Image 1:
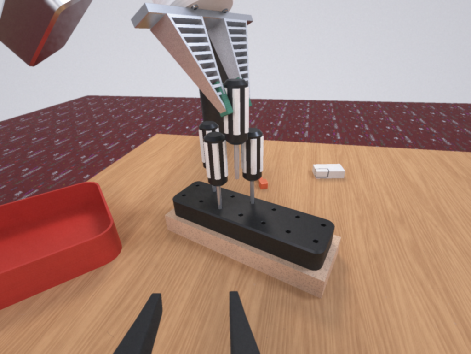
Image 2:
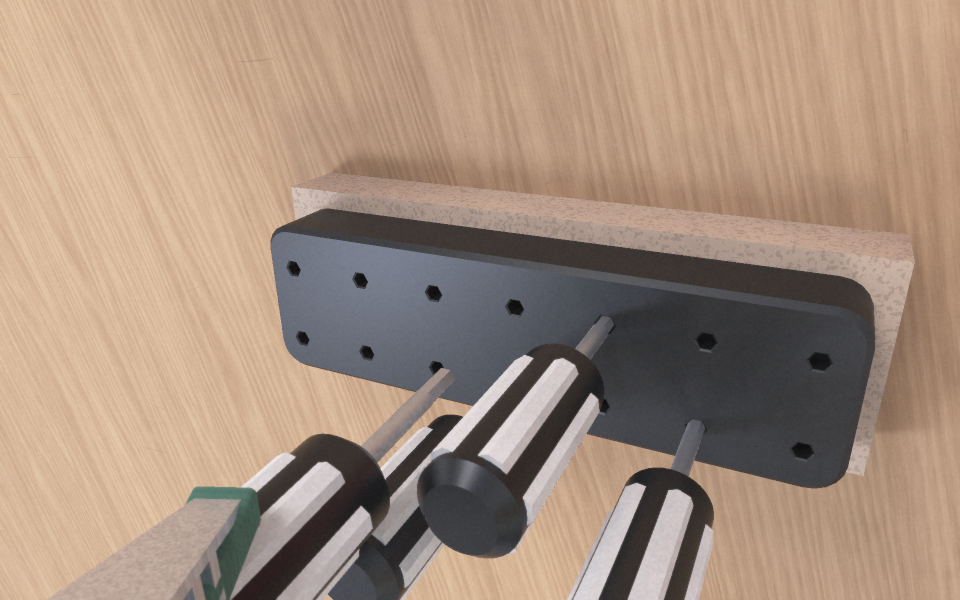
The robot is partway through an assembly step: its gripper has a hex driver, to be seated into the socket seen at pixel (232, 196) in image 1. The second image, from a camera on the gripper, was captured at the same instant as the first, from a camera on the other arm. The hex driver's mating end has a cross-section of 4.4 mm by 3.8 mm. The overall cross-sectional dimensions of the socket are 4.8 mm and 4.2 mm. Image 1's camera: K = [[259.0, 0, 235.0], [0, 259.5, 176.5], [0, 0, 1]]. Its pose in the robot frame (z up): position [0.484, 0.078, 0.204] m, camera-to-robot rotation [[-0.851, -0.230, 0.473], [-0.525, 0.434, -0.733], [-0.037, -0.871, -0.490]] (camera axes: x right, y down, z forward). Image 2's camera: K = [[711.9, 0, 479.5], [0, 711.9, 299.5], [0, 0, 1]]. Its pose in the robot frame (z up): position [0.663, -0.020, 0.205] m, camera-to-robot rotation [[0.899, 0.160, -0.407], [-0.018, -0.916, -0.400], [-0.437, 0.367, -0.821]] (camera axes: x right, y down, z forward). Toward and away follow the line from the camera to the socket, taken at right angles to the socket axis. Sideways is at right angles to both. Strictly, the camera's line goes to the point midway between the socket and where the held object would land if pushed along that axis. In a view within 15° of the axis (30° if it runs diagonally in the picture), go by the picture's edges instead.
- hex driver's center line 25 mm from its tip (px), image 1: (236, 153)
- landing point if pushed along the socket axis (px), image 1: (238, 215)
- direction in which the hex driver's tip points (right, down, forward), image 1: [0.02, 0.89, 0.46]
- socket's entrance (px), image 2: (600, 406)
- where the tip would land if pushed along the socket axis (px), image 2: (521, 304)
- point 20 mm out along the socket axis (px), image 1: (231, 180)
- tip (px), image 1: (236, 178)
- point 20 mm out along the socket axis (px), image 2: (576, 445)
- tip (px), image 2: (446, 375)

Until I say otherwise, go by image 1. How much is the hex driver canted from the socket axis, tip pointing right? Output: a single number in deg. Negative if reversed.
-1
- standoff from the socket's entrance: 42.2 mm
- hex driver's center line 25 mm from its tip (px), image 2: (384, 439)

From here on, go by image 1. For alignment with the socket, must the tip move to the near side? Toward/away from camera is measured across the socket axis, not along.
no

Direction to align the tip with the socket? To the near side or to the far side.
far side

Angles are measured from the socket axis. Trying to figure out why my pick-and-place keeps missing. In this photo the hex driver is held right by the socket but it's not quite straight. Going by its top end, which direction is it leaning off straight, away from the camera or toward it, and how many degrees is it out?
Away from the camera, 2°

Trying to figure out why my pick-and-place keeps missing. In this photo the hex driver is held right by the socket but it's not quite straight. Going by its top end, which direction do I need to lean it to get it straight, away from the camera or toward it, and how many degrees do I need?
Toward the camera, 2°

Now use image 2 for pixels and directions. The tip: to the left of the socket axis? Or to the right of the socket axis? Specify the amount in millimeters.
left, 33.4 mm

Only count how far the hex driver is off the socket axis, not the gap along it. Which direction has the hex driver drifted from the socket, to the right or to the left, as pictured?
It has drifted to the left.
